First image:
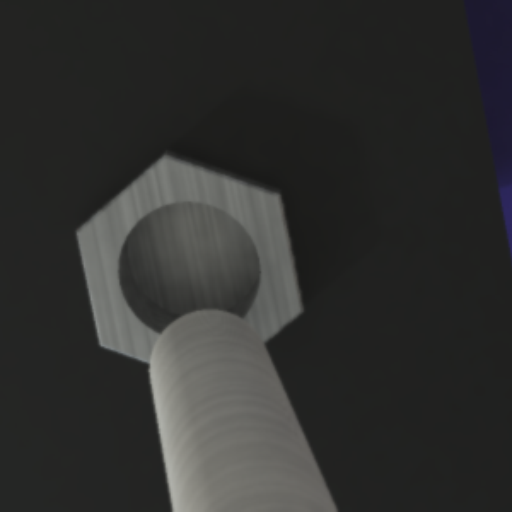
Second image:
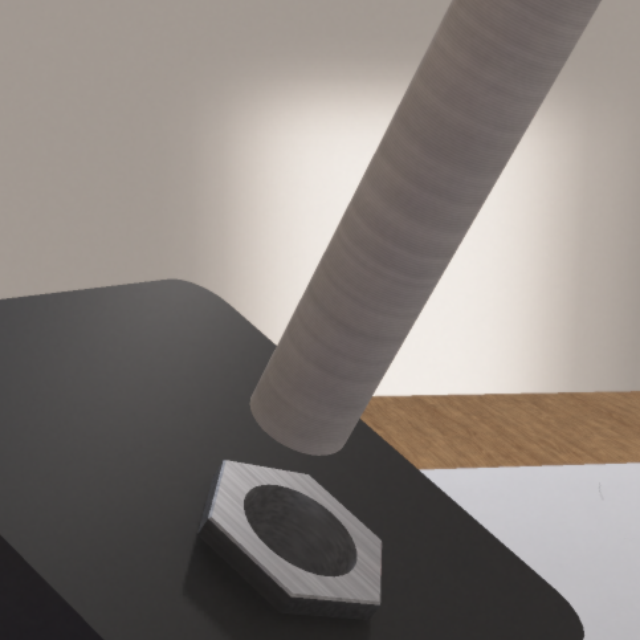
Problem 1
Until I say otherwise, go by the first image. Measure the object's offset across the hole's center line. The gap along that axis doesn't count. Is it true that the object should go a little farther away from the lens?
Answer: No
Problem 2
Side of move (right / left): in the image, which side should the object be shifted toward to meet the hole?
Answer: Left
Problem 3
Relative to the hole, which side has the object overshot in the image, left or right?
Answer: Right
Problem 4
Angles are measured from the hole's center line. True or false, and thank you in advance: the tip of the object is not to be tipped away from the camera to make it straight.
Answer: True
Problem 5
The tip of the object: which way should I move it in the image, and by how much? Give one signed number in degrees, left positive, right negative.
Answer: -8°
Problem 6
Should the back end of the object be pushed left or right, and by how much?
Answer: Left, 8°
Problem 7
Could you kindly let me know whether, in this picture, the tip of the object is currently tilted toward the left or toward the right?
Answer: The tip is tilted toward the left.
